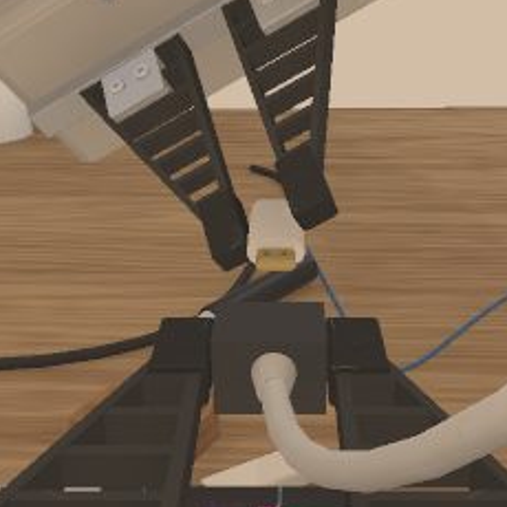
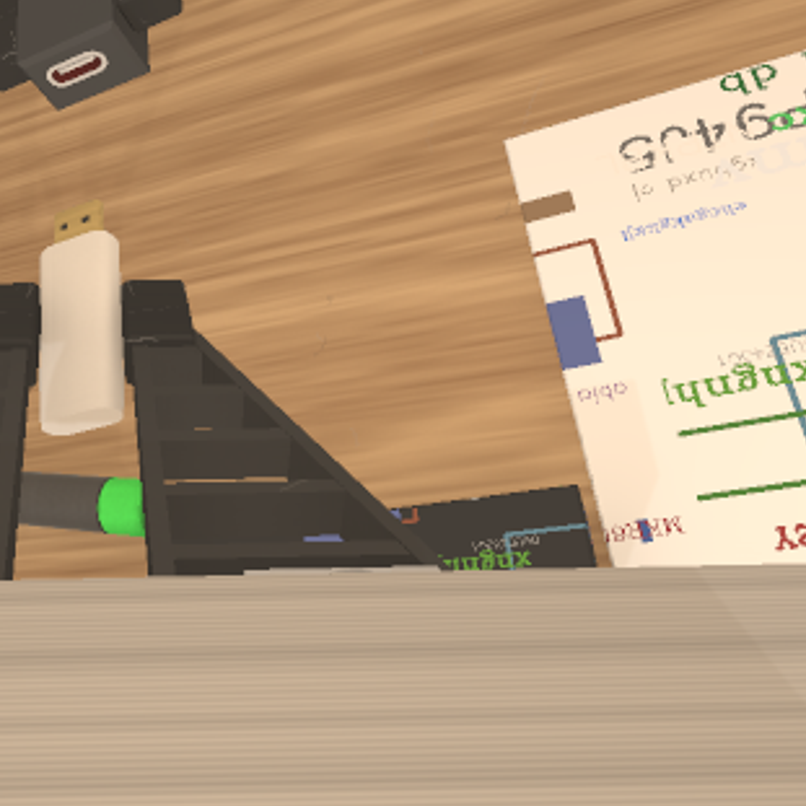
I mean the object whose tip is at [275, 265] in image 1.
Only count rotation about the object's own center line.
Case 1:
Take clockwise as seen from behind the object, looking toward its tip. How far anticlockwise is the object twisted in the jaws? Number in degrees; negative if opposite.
29
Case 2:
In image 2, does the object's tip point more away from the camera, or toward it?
away
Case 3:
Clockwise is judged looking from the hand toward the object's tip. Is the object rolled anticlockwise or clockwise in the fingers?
anticlockwise
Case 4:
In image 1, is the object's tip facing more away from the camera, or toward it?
toward
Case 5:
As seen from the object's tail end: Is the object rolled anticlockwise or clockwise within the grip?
anticlockwise
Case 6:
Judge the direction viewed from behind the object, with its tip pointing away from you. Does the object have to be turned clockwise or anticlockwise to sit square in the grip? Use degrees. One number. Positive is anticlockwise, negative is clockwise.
-29
